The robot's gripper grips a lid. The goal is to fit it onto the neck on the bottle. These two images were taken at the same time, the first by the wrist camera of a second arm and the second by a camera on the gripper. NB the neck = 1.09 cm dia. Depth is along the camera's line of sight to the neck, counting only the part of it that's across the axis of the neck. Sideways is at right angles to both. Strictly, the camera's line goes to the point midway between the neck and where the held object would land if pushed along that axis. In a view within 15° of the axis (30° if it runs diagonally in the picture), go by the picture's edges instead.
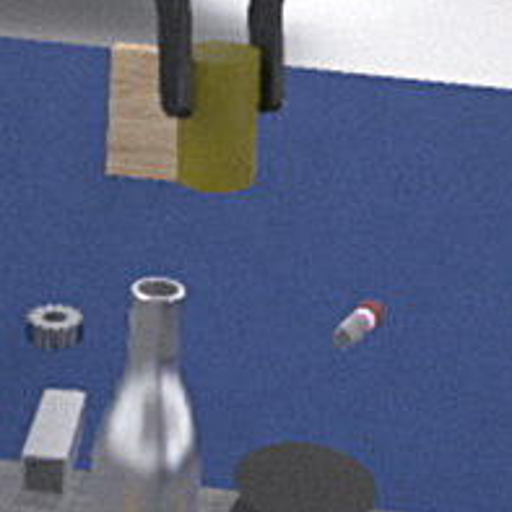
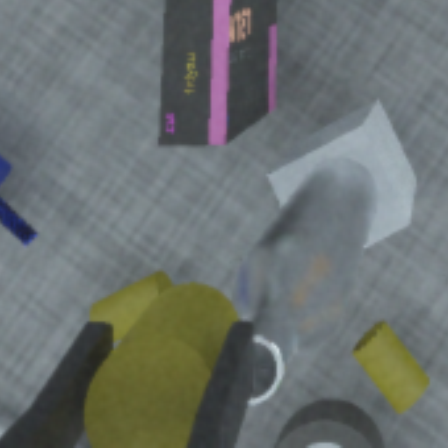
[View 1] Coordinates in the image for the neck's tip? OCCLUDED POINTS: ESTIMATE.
[158, 288]
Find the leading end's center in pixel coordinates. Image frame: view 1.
[215, 178]
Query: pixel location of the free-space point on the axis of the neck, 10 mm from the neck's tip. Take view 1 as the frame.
[161, 244]
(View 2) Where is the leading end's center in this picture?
[188, 338]
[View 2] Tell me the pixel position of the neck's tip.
[250, 370]
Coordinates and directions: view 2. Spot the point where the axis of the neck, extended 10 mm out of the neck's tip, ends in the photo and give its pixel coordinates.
[237, 396]
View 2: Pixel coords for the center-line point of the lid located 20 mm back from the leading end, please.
[158, 391]
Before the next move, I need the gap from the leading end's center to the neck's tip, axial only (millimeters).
29 mm
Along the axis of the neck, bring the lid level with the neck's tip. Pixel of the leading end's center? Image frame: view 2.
[234, 275]
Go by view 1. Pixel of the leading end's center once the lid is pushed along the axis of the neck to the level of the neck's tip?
[204, 316]
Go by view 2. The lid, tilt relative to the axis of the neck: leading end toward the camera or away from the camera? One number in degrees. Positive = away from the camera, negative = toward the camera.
5
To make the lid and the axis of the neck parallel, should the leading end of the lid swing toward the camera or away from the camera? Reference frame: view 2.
toward
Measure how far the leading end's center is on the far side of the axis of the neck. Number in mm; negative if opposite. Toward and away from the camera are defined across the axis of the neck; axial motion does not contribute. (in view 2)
-11
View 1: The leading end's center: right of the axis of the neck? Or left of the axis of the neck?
right
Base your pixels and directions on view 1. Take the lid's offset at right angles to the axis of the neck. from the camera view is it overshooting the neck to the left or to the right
to the right
